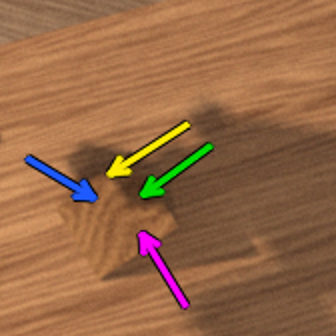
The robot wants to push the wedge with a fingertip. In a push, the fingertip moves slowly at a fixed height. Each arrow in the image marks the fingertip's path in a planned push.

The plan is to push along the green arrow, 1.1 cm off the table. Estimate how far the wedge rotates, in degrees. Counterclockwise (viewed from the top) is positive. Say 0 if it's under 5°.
0
